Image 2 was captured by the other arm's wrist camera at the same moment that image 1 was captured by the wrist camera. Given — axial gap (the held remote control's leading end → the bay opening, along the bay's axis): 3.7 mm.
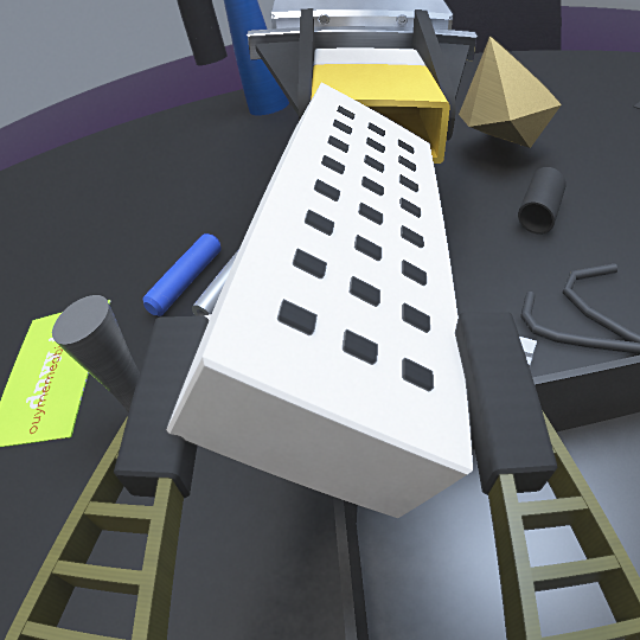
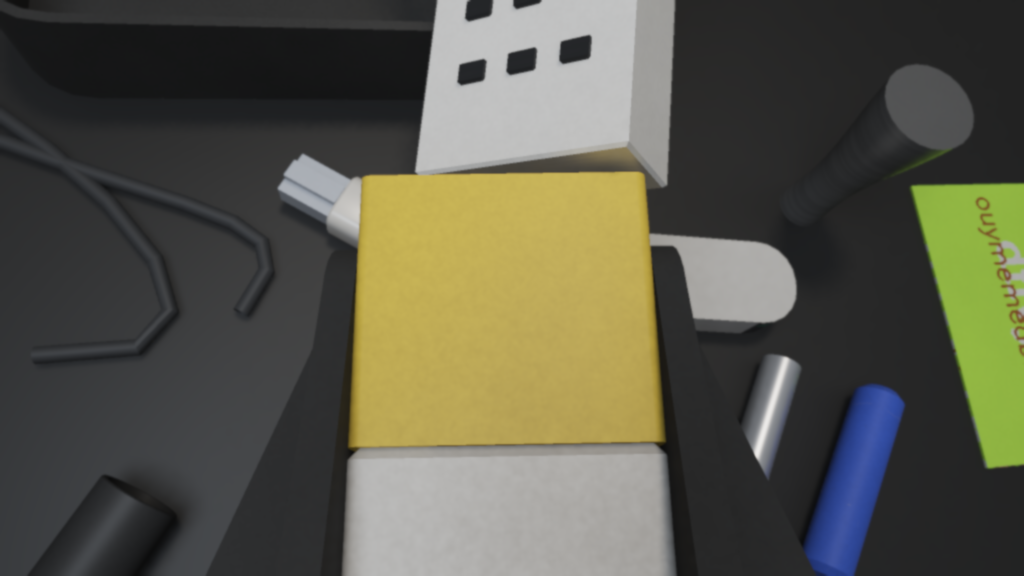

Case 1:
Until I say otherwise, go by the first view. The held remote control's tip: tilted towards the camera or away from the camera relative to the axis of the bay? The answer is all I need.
away
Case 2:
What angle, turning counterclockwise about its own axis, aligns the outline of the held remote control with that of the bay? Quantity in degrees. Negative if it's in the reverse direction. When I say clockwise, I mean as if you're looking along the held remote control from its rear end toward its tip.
+29
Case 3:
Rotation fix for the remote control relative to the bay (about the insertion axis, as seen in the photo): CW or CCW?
CCW
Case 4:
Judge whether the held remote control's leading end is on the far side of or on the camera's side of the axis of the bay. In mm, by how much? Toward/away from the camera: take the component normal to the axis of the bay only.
2.0 mm to the camera's side
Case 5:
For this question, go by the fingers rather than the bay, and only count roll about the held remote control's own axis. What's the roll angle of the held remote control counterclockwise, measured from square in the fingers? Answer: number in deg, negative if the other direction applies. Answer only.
-30
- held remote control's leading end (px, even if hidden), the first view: (362,134)
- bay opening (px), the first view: (380,131)
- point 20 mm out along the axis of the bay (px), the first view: (386,160)
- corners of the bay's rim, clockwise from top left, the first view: (318,106), (442,108), (437,157), (319,157)
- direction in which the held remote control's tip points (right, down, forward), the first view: [0.12, -0.71, 0.69]
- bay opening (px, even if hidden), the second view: (503,205)
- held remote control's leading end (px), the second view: (538,181)
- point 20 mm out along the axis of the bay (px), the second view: (502,97)
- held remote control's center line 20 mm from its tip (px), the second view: (548,71)
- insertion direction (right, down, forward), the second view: [0.02, 0.95, -0.31]
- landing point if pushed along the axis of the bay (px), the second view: (539,202)
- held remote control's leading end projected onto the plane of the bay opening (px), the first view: (361,129)
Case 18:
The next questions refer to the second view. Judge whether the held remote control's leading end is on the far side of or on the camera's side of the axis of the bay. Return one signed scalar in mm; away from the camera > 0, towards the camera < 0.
-0.7
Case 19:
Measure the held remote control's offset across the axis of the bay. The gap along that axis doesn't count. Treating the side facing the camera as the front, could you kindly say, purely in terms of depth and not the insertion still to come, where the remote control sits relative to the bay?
In front of it
